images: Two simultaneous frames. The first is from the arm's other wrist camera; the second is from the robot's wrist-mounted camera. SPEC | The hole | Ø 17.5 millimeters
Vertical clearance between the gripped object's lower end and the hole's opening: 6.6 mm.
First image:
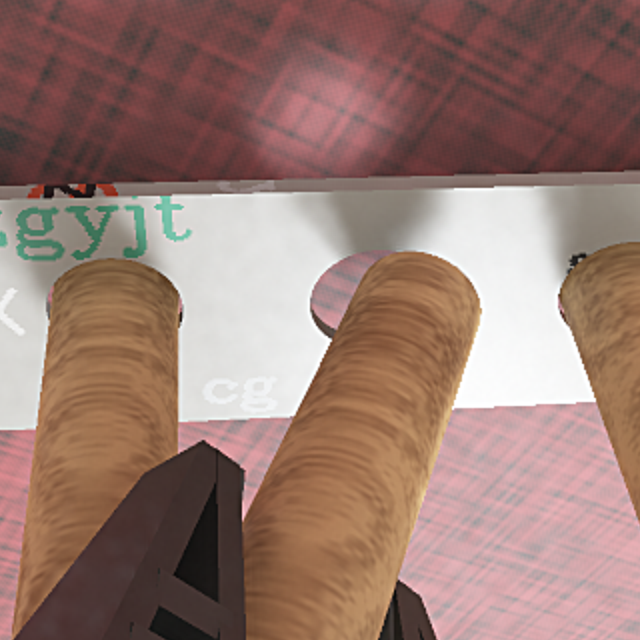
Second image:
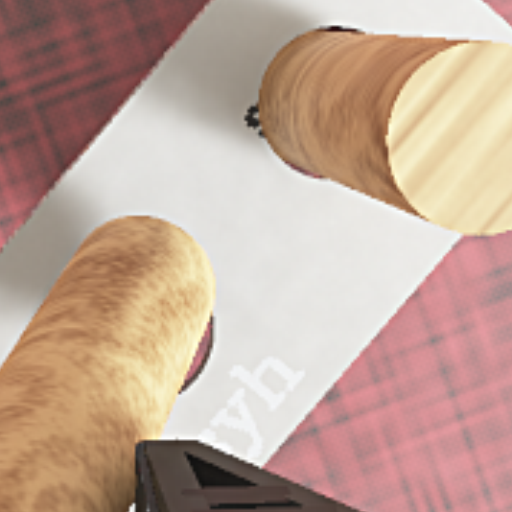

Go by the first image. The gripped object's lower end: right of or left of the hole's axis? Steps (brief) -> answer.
Tip at (419, 306), hole at (374, 301)
Gap along the axis ≈ 6.6 mm
Pushed straight in, it lands at (411, 273)
Its miss has a component of 41.8 px right
Scale that way ≈ 7.54 px/mm
Offset = 41.8 / 7.54 = 5.5 mm
Final answer: Right
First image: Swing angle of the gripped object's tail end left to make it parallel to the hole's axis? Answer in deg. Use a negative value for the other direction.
-20
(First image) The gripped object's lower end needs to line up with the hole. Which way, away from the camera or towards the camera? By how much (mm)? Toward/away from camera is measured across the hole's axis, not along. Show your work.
The first image: tip at (419, 306), hole at (374, 301)
The second image: tip at (142, 284), hole at (139, 332)
Let g be the gap along the axis, d the offset away from the first image's camera, and s the offset to the right in the first image
s ≈ 5.5 mm
In the first image it looks 1.6 mm out along the axis: 0.66 g + 0.75 d - 0.02 s = 1.6
In the second image it looks -4.1 mm out along the axis: 0.23 g + 0.86 d - 0.46 s = -4.1
Solving: g = 6.7 mm, d = -3.6 mm
Final answer: Away, 3.6 mm
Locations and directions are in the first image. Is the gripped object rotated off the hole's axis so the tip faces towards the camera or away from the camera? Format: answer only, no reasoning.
Away
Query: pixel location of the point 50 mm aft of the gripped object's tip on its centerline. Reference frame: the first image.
(302, 592)
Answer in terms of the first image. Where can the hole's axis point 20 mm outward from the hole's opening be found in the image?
(394, 408)
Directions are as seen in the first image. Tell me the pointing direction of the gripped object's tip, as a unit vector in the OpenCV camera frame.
[0.25, -0.57, 0.79]
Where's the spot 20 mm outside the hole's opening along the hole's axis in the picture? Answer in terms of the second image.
(163, 368)
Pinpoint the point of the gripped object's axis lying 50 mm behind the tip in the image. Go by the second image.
(26, 504)
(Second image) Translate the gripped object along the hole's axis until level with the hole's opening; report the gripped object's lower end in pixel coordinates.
(135, 275)
